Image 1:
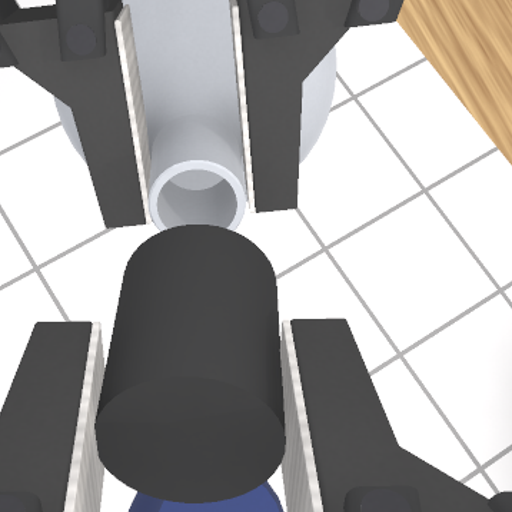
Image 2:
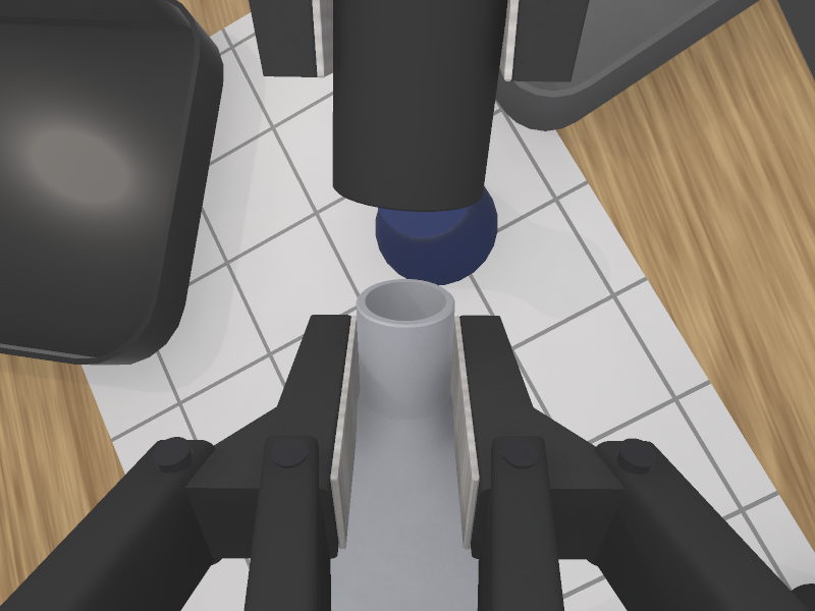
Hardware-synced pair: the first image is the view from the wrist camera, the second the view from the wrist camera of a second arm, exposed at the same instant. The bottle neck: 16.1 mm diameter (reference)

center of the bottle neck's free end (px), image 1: [197, 205]
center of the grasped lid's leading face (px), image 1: [199, 287]
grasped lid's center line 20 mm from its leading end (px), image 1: [193, 382]
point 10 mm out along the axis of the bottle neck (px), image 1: [197, 238]
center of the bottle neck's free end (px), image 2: [405, 300]
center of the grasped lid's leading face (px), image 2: [407, 189]
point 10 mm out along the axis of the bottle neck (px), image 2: [405, 242]
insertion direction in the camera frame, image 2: [0.00, 0.87, 0.49]
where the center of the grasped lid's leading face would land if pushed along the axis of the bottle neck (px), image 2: [407, 288]
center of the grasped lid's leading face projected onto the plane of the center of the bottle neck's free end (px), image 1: [198, 227]

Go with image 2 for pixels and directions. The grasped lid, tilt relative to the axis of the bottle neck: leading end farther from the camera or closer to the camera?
closer

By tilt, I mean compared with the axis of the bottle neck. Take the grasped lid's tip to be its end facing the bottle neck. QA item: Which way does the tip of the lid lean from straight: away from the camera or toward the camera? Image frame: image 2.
The tip leans 2.1° toward the camera.

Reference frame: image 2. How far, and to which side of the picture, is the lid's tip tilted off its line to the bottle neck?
3.5° to the left

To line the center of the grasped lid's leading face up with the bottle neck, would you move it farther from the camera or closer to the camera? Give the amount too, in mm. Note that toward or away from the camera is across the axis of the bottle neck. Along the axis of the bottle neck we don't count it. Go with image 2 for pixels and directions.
4 mm closer

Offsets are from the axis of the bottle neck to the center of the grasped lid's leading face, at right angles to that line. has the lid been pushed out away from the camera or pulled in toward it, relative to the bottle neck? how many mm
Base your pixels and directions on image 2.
pushed out away from the camera, 4 mm

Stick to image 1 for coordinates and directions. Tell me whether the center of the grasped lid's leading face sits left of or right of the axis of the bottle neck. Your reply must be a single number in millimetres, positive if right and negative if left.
0

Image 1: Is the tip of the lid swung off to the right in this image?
Yes.

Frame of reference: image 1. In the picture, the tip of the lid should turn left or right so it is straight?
left
